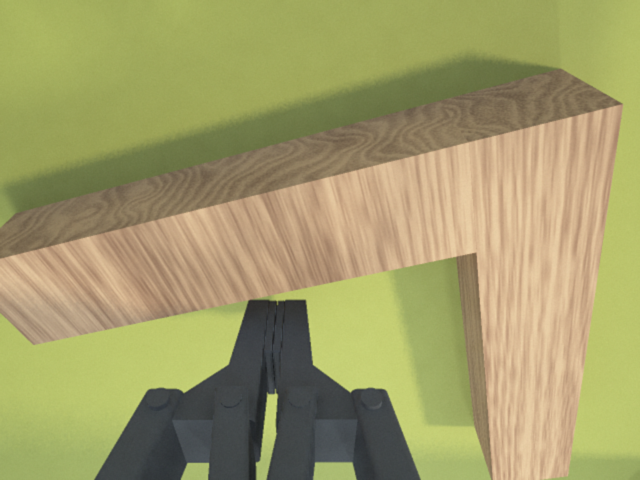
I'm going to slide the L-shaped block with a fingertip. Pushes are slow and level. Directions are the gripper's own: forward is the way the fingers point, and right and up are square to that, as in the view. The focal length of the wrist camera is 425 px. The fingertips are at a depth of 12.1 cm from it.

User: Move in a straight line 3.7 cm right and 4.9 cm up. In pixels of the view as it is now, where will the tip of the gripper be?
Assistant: (439, 168)

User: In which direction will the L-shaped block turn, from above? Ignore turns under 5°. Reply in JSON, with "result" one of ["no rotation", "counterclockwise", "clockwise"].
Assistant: {"result": "clockwise"}

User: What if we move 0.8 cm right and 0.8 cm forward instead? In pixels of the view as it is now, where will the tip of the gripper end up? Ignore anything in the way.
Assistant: (306, 301)

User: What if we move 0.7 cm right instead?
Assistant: (303, 321)
